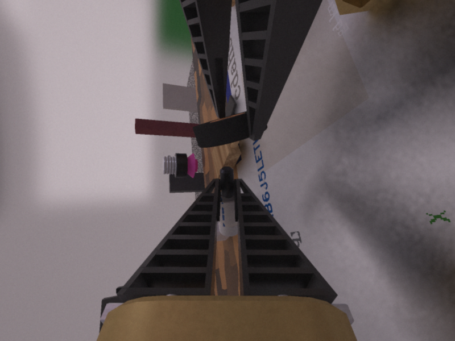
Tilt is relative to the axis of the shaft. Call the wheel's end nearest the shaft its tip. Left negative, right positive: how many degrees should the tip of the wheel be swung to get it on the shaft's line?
-12°
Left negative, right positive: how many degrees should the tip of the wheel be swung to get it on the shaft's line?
-12°
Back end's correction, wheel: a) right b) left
a
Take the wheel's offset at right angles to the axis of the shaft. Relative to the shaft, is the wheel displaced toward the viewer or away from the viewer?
Away from the viewer
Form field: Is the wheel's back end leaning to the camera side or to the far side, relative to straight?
The back end leans 10° to the far side.
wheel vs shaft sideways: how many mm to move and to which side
4.8 mm, left
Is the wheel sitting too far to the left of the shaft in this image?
No
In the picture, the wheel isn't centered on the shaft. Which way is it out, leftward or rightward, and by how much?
Rightward, 4.8 mm
